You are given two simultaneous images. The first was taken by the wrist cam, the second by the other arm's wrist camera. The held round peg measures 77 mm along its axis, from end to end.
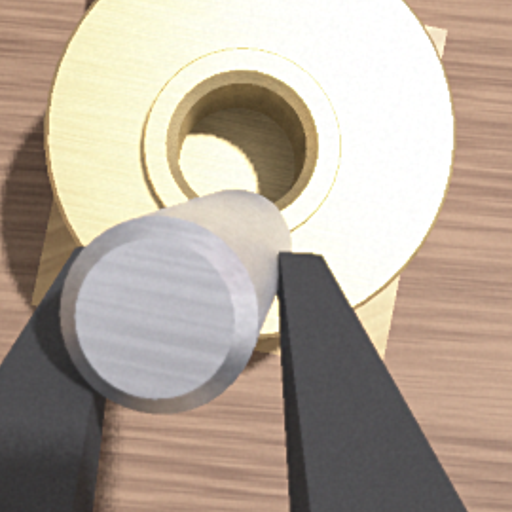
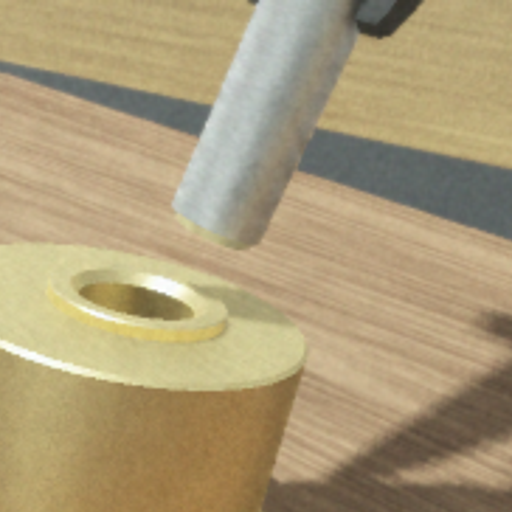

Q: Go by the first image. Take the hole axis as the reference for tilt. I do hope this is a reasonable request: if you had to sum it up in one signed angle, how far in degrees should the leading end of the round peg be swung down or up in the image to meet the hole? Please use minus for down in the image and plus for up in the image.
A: -9°
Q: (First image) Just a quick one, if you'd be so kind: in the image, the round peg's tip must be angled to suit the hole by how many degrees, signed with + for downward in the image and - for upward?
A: +9°
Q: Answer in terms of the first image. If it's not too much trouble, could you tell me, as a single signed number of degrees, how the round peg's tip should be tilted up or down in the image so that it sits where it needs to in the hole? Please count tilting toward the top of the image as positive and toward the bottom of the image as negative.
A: -9°
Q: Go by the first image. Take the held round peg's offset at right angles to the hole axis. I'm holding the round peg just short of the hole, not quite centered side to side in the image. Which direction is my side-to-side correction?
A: Rightward.
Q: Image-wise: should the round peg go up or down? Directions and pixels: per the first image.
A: Up
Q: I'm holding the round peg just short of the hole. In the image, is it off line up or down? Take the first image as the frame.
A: down
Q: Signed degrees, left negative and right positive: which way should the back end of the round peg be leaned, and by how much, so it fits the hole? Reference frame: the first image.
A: +8°
